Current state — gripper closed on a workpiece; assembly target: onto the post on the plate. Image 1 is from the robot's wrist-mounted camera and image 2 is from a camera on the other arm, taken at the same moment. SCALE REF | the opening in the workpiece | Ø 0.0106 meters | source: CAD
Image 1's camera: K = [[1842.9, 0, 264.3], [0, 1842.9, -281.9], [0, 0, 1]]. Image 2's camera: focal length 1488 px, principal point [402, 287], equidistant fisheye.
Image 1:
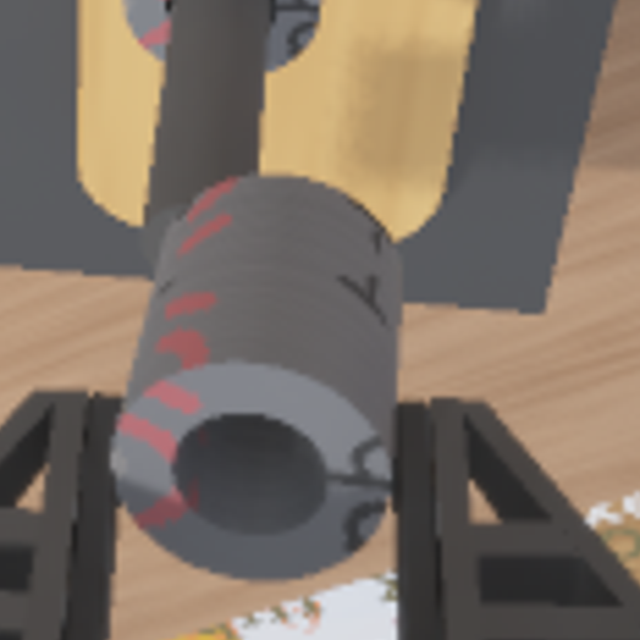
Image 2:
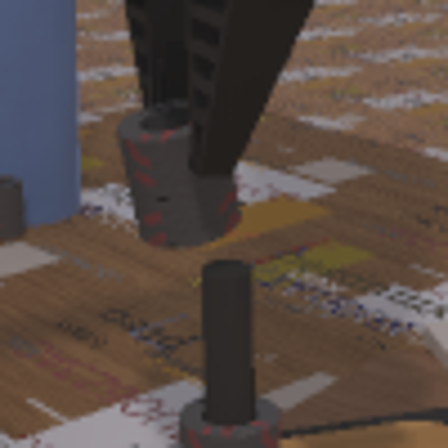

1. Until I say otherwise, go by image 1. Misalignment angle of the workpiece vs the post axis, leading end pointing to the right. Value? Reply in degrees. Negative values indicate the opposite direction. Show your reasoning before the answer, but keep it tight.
Leading end at [281, 273]
20 mm back along its center line: [251, 465]
If it were straight, that would be at [269, 505]
The difference has a component of 21.4 px to the left
At about 14.76 px/mm, that's 21.4 / 14.76 = 1.4 mm
Its rear end leans asin(1.4 / 20) = 4° that way, so its leading end points to the right
Answer: 4
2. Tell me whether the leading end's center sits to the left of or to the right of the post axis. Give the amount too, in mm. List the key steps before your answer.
Leading end at [281, 273], post at [196, 244]
Gap along the axis ≈ 6.3 mm
Pushed straight on, it lands at [285, 210]
Its miss has a component of 85.3 px to the right
Scale that way ≈ 12.35 px/mm
Offset = 85.3 / 12.35 = 6.9 mm
Answer: 6.9 mm right
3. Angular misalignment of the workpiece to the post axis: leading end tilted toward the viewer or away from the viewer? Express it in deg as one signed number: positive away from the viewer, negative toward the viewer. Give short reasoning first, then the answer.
Leading end at [281, 273]
20 mm back along its center line: [251, 465]
If it were straight, that would be at [269, 505]
The difference has a component of 33.1 px toward the viewer
At about 9.06 px/mm, that's 33.1 / 9.06 = 3.7 mm
Its rear end leans asin(3.7 / 20) = 11° that way, so its leading end points away from the viewer
Answer: 11
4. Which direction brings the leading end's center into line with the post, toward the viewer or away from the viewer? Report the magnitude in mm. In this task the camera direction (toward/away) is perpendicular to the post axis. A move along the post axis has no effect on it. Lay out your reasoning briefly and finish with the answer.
Image 1: leading end at [281, 273], post at [196, 244]
Image 2: leading end at [190, 225], post at [227, 268]
Let g be the gap along the axis, d the offset away from image 1's camera, and s the offset to the right in image 1
s ≈ 6.9 mm
In image 1 it looks 1.5 mm out along the axis: 0.75 g + 0.66 d - 0.02 s = 1.5
In image 2 it looks -6.5 mm across the axis (right is positive): 0.96 d - 0.26 s = -6.5
Solving: g = 6.5 mm, d = -4.9 mm
Answer: 4.9 mm away
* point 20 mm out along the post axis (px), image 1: [174, 459]
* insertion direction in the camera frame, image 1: [0.05, -0.54, 0.84]
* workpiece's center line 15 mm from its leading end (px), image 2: [175, 149]
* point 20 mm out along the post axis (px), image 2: [225, 160]
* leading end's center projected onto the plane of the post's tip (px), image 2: [191, 258]
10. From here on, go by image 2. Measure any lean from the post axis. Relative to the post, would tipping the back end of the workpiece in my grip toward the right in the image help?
Yes
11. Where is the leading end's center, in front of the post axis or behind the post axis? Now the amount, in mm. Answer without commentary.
5.5 mm behind
